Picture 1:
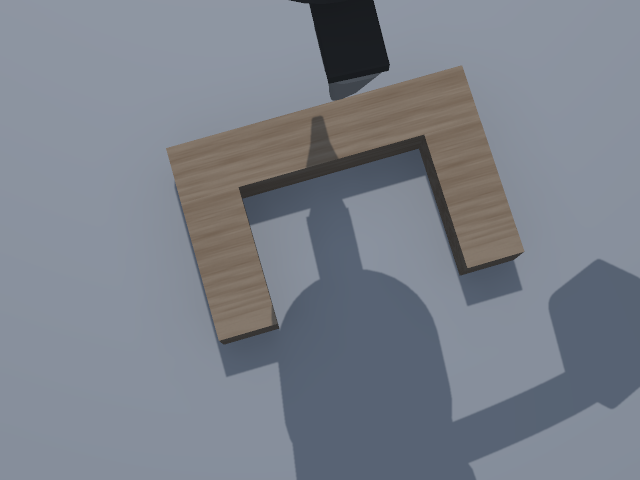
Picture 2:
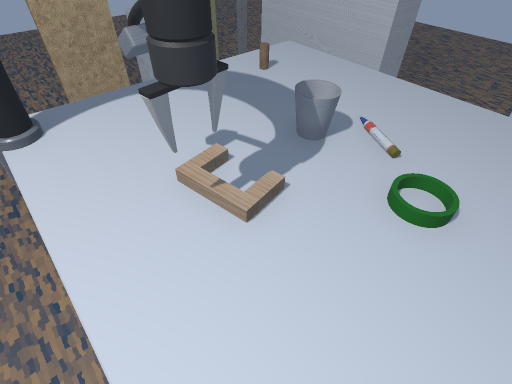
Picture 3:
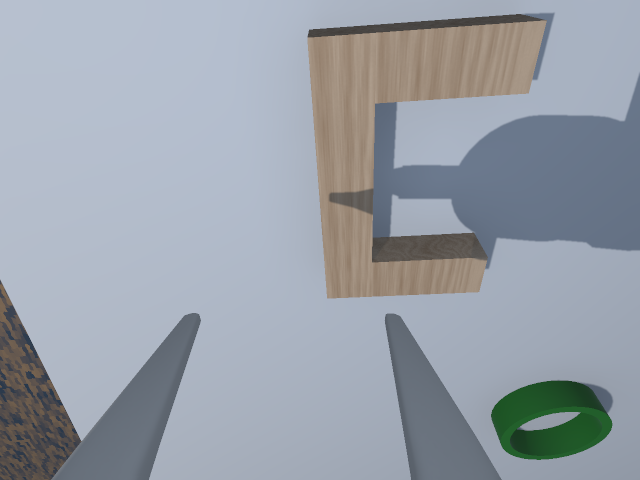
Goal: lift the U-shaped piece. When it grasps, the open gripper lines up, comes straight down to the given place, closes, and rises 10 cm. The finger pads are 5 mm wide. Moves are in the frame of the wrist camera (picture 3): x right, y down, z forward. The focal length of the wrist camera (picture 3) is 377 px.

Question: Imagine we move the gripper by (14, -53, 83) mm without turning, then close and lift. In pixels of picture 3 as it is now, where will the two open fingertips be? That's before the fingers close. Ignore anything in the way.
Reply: (273, 188) and (384, 188)

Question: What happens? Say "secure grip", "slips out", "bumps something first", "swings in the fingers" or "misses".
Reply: secure grip
